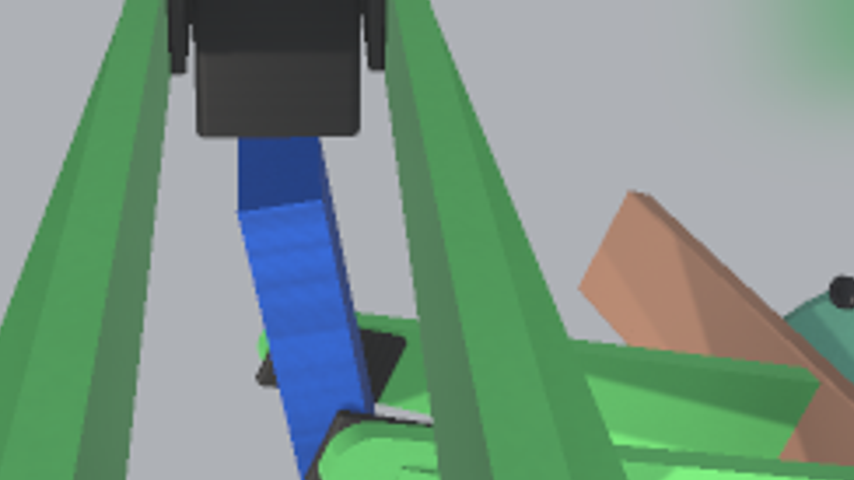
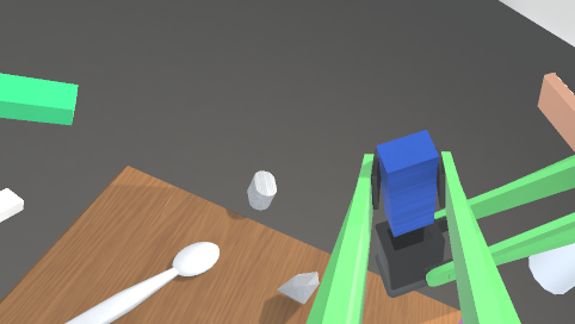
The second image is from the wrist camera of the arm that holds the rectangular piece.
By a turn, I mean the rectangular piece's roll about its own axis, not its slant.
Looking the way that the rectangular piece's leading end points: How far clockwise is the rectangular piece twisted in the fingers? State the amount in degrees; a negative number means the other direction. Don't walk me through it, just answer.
-19
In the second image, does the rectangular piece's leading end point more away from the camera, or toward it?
away
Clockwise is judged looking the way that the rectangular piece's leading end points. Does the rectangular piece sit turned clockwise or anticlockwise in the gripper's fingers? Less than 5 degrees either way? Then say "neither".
anticlockwise
